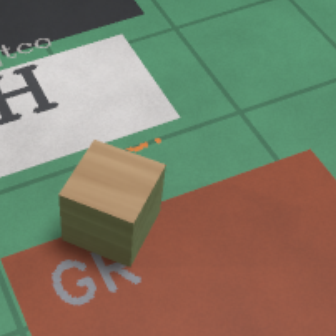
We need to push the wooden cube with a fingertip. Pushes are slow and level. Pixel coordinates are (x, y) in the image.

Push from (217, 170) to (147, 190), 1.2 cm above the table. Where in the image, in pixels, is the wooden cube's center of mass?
(112, 203)

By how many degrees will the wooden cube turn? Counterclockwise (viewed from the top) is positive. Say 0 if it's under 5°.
0
